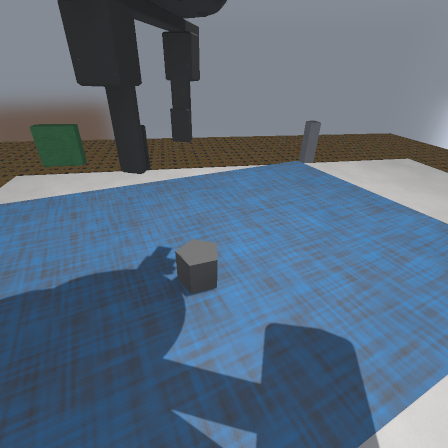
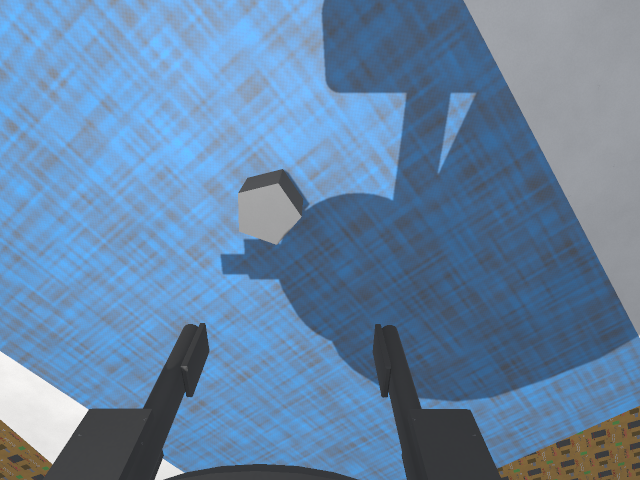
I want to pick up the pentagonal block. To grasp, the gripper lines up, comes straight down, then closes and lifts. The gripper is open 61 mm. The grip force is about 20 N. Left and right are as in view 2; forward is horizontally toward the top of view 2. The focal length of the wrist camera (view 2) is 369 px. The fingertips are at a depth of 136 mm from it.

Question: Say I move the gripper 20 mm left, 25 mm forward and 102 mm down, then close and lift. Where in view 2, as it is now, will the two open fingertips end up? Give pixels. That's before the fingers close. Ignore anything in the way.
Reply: (214, 188) and (318, 189)

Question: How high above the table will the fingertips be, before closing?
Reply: 16 mm

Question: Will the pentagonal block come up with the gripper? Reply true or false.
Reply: true

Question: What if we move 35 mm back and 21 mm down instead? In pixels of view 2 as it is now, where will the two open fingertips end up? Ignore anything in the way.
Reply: (230, 365) and (362, 366)

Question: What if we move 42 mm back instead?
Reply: (221, 416) and (367, 416)

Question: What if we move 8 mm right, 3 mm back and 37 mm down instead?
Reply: (247, 289) and (379, 290)

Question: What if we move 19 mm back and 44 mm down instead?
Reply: (236, 308) and (358, 309)

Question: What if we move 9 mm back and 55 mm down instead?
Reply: (238, 279) and (357, 280)

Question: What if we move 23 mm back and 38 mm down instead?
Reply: (234, 321) and (359, 322)

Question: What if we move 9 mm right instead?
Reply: (232, 336) and (398, 337)

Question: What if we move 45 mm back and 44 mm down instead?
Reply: (240, 348) and (356, 349)
